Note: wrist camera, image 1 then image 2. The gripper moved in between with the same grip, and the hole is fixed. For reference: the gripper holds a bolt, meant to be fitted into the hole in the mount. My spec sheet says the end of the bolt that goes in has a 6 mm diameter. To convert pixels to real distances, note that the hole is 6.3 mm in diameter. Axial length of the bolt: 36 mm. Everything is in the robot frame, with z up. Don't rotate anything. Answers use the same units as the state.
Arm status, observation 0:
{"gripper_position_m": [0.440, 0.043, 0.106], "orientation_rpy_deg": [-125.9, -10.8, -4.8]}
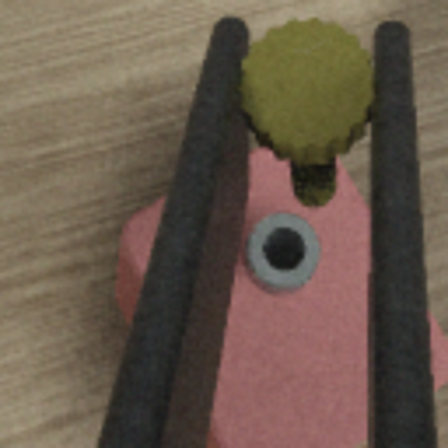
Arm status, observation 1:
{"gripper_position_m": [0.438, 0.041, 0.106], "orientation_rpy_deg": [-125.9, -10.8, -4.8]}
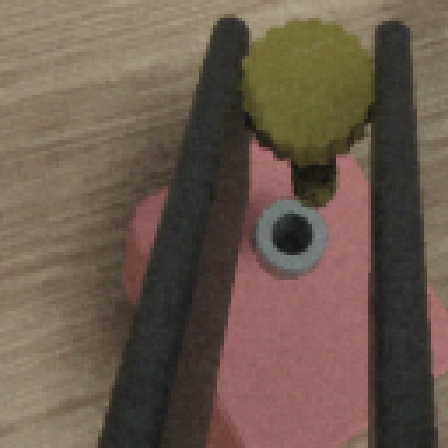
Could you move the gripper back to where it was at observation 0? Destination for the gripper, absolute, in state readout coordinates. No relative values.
[0.440, 0.043, 0.106]
